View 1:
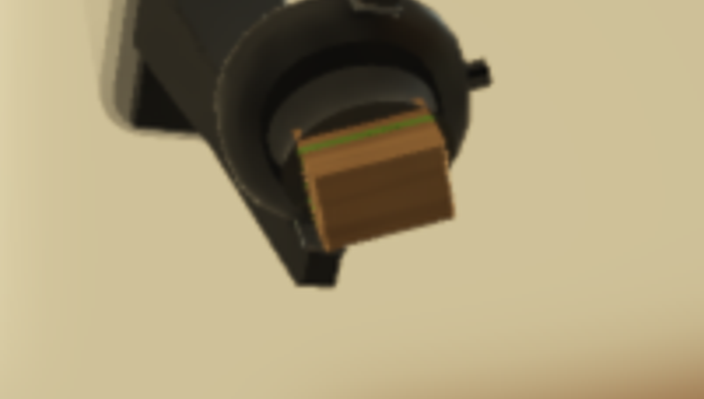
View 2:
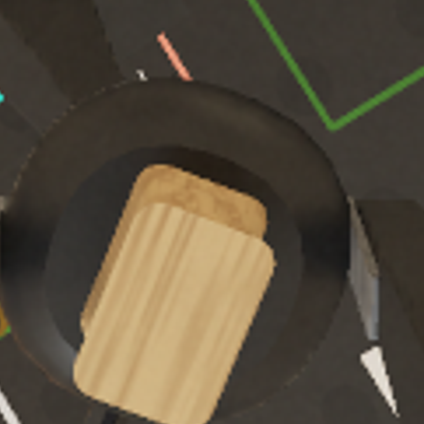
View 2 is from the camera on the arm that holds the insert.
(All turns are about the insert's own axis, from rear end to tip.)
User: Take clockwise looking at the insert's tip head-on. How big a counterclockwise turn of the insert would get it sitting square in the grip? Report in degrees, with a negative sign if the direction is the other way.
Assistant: -22
